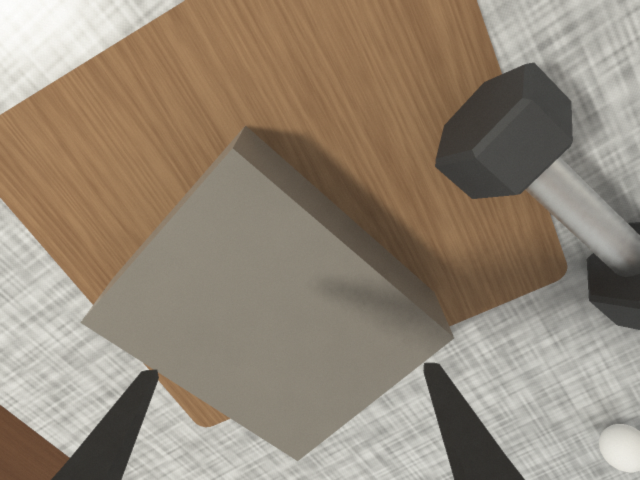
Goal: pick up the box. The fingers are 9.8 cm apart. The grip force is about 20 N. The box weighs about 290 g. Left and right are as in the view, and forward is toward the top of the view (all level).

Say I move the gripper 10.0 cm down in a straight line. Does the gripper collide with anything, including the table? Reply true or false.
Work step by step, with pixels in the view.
Path of the gripper's tip: (291, 370) to (297, 249)
Height above the table: 14.0 cm to 4.0 cm
After 9.0 cm, a finger hits the box at (205, 263).
Answer: true
